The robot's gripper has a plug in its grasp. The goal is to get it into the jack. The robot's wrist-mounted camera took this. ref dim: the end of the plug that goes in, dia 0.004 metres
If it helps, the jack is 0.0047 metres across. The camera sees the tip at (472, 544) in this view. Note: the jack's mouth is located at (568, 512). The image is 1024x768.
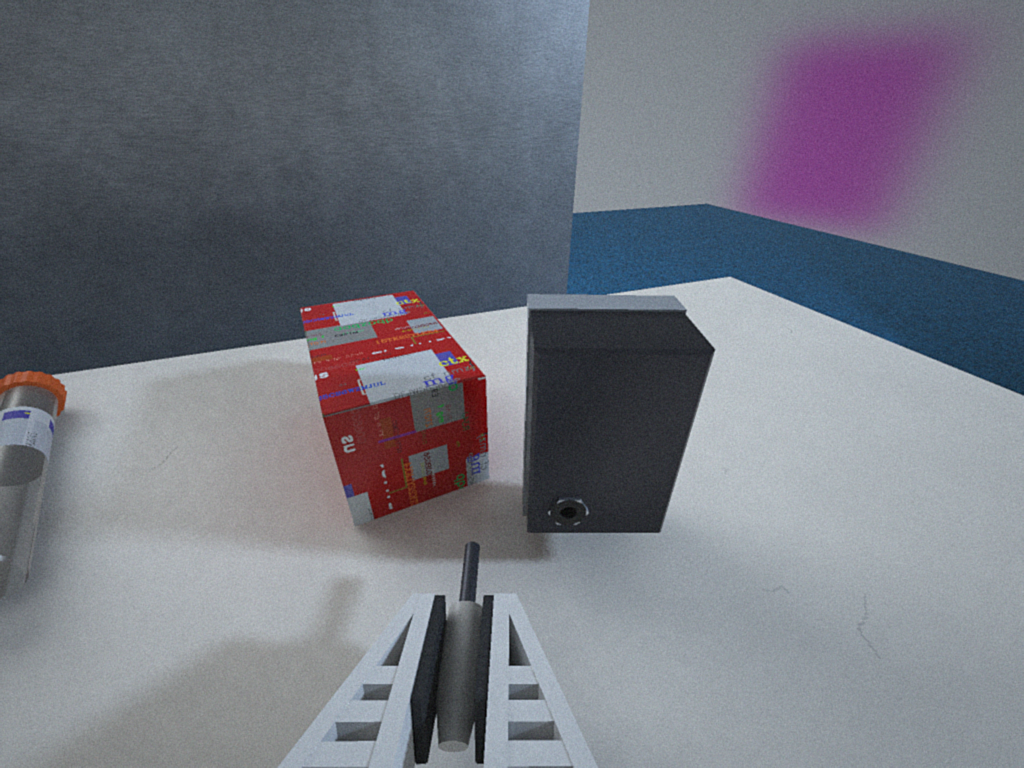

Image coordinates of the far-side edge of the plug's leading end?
(473, 547)
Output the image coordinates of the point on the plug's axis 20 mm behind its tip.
(465, 619)
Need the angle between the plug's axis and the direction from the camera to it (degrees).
54
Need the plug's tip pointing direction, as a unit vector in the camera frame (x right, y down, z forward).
[-0.01, -0.54, 0.84]
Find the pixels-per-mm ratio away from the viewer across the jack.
2.5
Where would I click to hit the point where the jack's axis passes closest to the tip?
(570, 527)
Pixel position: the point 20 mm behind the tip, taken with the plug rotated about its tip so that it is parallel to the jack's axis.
(465, 619)
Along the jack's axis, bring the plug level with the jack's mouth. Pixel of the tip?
(474, 529)
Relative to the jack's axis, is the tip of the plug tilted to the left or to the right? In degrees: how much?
0°
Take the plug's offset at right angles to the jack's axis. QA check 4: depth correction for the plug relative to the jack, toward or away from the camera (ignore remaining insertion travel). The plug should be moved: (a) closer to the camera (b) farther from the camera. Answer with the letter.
a
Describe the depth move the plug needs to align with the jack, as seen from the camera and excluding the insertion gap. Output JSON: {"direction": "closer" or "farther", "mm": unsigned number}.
{"direction": "closer", "mm": 6}
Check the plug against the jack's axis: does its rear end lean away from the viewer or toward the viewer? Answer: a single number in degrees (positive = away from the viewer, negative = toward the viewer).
0
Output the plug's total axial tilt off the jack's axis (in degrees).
0
